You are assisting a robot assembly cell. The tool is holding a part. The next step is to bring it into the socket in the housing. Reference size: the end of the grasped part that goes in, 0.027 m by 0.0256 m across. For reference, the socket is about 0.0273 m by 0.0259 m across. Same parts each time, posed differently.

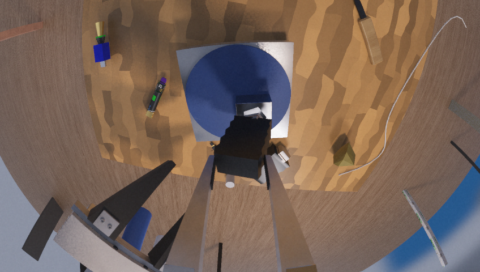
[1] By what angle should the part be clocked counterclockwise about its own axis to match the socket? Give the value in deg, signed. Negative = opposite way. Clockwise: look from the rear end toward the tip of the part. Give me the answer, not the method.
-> 0
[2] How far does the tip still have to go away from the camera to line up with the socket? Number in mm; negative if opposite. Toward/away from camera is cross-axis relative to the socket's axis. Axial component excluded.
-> 0
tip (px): (254, 122)
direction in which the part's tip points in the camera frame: [0.28, -0.58, 0.76]

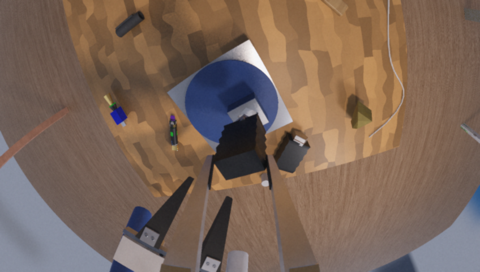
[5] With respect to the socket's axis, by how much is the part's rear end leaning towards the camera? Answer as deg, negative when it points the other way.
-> 2
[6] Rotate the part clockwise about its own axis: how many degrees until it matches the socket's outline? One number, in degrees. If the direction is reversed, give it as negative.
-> -5
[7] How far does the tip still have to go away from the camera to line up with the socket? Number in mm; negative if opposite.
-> 6
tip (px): (245, 124)
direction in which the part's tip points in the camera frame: [0.10, -0.54, 0.84]

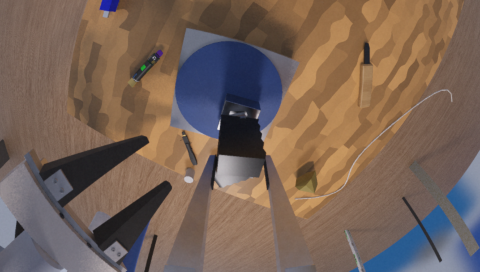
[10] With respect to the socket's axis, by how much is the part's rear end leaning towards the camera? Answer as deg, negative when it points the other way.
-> -1
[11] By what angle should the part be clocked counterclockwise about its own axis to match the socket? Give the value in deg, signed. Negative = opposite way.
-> -9
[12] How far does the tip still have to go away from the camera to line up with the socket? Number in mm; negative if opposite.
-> 0
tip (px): (238, 121)
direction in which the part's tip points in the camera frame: [-0.03, -0.60, 0.80]

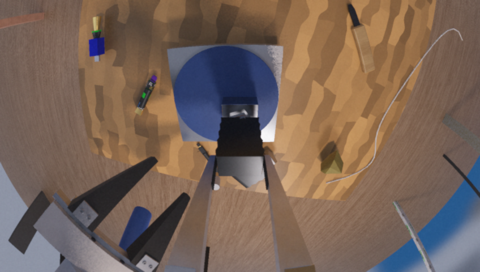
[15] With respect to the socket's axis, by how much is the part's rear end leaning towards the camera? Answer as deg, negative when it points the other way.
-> 0
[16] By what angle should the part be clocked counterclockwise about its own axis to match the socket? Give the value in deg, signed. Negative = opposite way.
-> 0
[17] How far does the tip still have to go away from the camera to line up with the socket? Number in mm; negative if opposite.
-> 0
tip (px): (239, 122)
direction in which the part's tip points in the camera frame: [0.00, -0.58, 0.81]

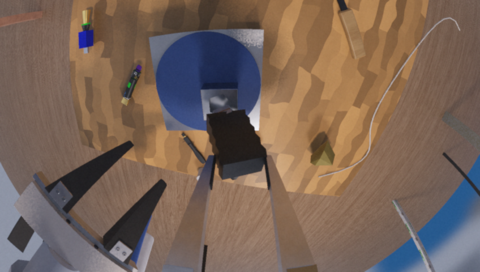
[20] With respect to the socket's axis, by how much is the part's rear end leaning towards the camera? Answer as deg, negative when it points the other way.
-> -9
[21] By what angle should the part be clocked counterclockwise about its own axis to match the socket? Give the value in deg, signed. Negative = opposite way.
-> 5
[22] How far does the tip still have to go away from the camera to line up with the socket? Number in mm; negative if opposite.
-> -4
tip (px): (223, 114)
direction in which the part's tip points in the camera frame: [-0.31, -0.71, 0.63]

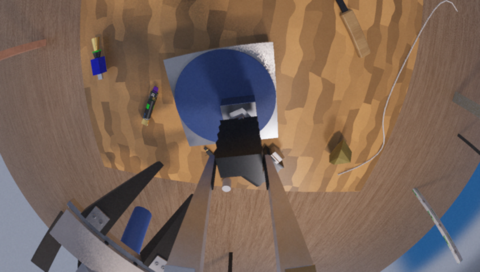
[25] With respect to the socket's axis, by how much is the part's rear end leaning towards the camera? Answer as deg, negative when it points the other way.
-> 0
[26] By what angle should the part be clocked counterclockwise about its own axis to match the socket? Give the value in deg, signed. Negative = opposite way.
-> 0
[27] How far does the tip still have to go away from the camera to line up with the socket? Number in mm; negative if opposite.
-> 0
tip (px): (240, 123)
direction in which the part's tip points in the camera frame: [0.00, -0.56, 0.83]

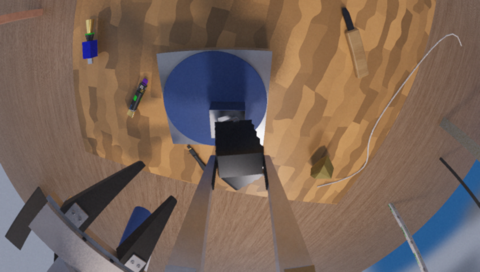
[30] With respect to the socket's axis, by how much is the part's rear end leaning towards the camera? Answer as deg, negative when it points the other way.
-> 7
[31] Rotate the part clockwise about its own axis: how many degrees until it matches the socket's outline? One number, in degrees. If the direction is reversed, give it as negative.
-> 1
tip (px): (232, 127)
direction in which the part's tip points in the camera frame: [-0.13, -0.50, 0.86]

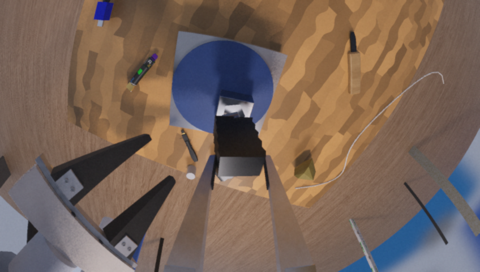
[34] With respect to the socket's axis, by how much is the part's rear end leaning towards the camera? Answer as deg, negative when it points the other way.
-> -1
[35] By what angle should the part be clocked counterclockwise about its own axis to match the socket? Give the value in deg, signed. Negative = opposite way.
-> -5
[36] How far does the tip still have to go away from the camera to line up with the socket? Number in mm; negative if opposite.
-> 1
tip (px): (231, 121)
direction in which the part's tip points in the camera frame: [-0.15, -0.60, 0.79]
